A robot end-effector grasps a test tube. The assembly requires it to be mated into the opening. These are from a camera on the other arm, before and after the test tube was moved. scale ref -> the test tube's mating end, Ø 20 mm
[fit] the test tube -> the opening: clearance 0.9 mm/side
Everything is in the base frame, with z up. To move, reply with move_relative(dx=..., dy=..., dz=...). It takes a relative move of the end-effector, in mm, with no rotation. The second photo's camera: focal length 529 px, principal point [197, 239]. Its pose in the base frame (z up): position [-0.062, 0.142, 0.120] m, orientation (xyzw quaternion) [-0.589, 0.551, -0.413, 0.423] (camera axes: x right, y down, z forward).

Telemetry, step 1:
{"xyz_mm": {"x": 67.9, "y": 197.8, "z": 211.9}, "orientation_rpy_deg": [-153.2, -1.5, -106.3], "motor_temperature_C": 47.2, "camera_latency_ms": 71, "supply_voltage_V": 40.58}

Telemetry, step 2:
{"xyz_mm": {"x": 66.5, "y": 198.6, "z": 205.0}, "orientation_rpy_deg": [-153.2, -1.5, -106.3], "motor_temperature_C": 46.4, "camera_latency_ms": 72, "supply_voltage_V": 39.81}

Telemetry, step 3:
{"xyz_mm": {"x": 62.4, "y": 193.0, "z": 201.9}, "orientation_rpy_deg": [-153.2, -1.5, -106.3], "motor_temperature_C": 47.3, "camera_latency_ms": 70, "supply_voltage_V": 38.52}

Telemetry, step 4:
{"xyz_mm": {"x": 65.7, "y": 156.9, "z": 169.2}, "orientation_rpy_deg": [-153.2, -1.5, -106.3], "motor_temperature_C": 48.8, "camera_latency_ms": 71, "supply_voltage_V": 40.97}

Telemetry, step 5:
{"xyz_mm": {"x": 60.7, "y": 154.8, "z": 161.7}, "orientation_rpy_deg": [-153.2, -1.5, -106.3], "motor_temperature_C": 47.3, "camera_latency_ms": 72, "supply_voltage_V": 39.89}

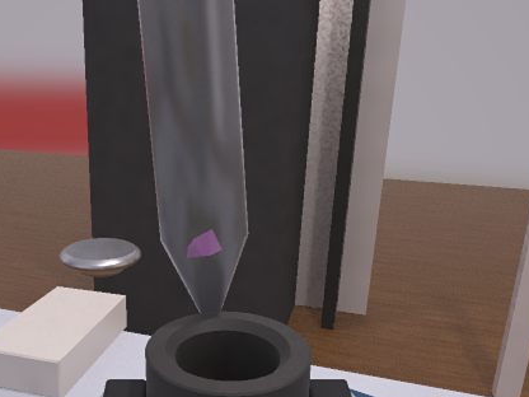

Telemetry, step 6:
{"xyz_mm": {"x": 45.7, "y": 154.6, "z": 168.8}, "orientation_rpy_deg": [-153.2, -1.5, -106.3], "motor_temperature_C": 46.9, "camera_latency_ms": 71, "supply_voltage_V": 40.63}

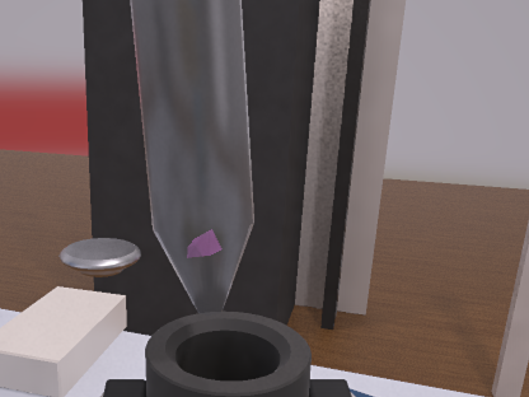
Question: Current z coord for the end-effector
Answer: 168.8
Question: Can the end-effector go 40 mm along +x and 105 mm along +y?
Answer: move_relative(dx=40.0, dy=105.0, dz=0.0)
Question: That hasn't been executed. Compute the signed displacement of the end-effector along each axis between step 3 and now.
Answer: {"x": -16.7, "y": -38.4, "z": -33.1}
